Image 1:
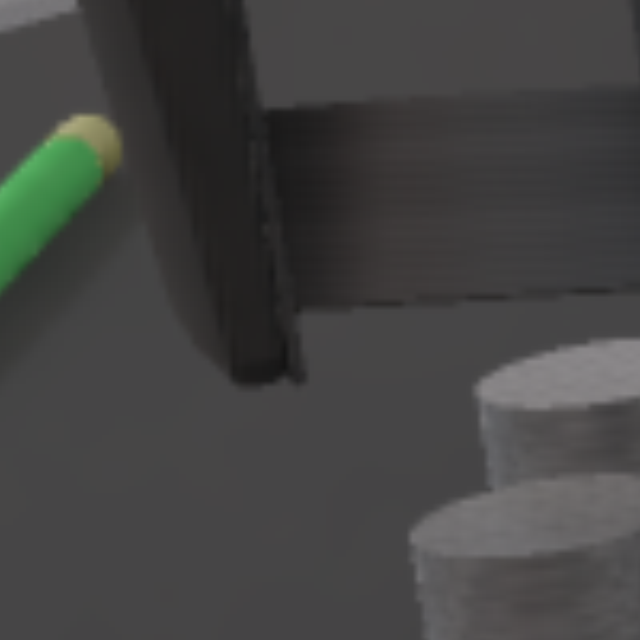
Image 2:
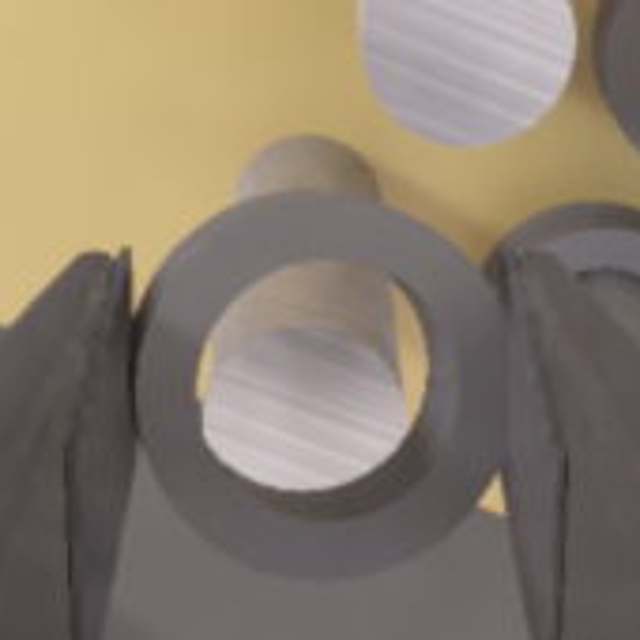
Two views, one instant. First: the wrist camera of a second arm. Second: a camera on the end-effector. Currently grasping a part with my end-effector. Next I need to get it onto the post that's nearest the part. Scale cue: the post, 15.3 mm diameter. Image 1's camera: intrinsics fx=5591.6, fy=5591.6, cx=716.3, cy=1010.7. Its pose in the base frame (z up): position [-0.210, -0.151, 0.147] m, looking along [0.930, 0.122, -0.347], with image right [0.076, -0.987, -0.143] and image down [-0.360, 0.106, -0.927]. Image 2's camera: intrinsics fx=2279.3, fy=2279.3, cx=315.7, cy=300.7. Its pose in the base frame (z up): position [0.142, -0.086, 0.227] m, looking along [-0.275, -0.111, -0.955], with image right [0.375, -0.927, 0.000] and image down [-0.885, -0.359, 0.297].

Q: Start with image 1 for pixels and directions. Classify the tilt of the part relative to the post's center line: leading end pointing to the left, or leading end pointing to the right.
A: left
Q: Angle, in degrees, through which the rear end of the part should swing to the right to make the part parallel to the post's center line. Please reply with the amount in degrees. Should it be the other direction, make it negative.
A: -5
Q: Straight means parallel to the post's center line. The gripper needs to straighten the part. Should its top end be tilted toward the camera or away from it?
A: toward
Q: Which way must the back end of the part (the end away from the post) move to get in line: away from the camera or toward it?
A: Toward it
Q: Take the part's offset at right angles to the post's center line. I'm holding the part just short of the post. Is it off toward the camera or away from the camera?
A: It's off away from the camera.
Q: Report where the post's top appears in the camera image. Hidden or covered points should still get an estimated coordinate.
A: [547, 515]
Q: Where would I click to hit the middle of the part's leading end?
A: [481, 300]
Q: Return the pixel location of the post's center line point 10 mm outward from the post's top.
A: [519, 339]
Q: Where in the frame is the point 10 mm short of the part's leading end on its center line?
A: [469, 119]
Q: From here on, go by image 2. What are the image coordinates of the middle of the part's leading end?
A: [305, 368]
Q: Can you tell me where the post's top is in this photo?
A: [304, 423]
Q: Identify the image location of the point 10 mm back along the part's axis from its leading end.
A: [327, 389]
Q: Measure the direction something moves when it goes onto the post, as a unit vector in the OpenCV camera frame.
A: [0.00, -0.30, 0.95]
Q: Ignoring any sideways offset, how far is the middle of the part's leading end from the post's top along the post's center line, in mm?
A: 10.7 mm
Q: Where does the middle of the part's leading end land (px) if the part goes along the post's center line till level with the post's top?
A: [306, 321]
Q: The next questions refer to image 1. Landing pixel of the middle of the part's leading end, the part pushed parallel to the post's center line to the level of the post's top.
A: [511, 484]
